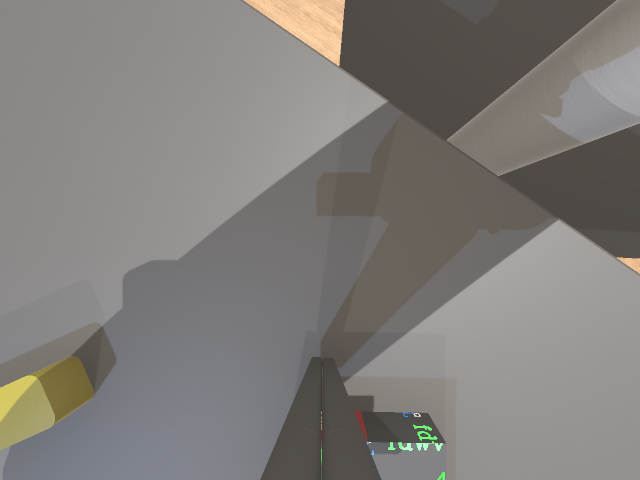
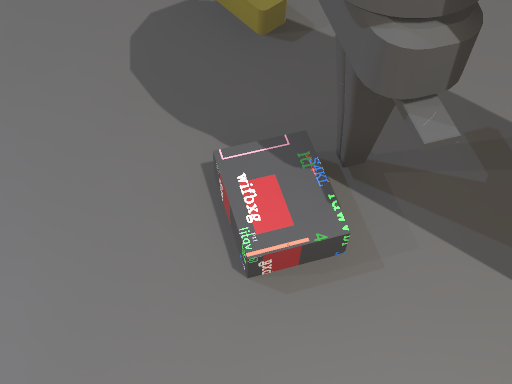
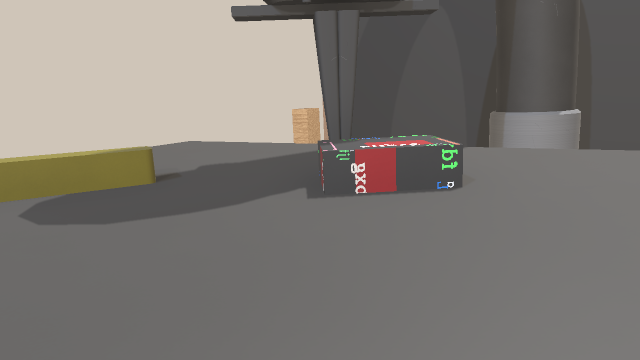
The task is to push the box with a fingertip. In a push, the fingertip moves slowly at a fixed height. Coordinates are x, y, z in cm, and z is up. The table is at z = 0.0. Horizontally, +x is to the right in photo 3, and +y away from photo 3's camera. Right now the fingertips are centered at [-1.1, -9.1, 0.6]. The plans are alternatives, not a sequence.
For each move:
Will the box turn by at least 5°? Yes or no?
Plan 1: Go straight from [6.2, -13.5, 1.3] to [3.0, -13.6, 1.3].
No
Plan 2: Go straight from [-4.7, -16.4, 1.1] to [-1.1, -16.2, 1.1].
Yes
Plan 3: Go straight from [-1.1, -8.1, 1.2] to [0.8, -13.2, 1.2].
No
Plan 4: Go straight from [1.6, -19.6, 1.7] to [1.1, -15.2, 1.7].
No
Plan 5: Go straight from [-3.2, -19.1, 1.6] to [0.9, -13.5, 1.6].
Yes
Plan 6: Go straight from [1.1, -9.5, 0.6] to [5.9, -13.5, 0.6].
Yes
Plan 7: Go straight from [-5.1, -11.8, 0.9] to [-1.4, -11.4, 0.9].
Yes
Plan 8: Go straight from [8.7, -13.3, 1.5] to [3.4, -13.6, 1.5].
No
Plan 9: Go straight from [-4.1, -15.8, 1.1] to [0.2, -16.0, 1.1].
Yes
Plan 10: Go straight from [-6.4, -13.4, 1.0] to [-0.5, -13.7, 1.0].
No
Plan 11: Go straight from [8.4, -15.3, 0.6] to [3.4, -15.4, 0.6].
Yes
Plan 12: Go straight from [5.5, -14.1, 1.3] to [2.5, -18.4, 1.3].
Yes
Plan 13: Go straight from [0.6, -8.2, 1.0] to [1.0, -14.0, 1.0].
No
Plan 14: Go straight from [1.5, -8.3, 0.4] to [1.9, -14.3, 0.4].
Yes
